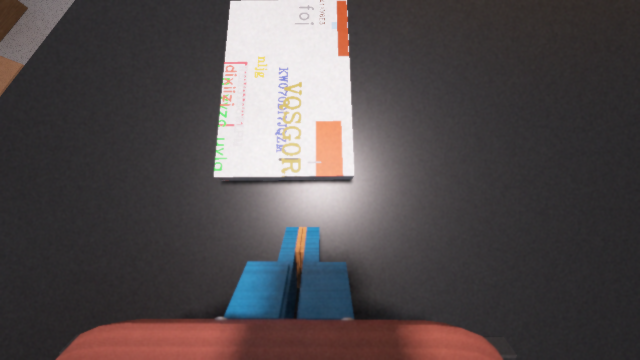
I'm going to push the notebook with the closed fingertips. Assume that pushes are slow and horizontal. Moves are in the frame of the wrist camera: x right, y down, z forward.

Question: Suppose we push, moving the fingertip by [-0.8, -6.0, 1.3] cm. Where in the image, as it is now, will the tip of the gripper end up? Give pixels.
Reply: [291, 141]

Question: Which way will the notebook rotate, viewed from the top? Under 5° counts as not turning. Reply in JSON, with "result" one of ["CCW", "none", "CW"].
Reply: {"result": "none"}
